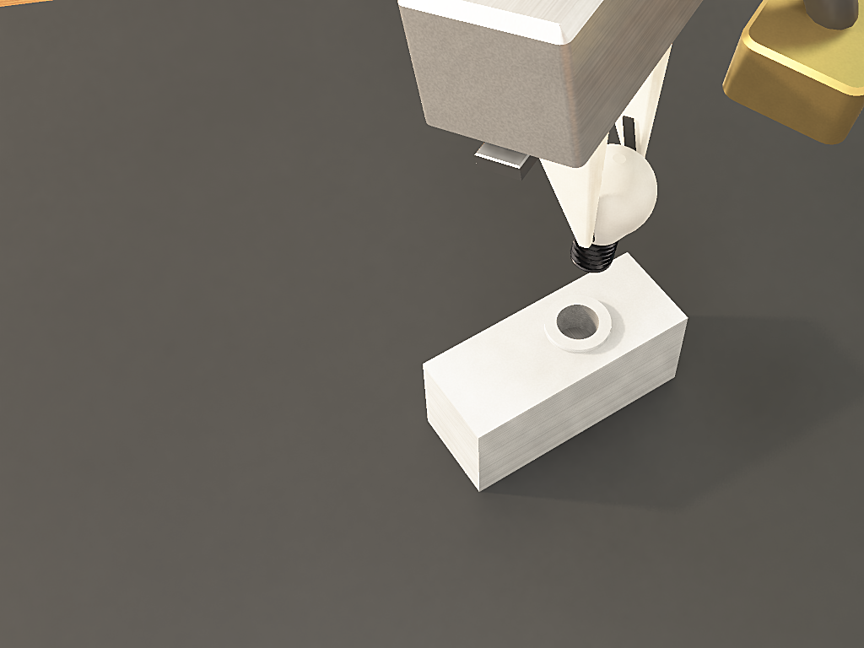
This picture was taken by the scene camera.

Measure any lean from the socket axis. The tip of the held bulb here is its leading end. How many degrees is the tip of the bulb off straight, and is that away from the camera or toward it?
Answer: 3.3°, toward the camera
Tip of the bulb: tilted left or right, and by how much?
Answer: Left by 6.6°
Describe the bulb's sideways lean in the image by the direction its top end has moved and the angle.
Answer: Right, 6.6°
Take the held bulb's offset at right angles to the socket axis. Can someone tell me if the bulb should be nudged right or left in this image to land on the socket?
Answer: It should be nudged left.
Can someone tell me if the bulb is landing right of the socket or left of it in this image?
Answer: It's landing right of it.
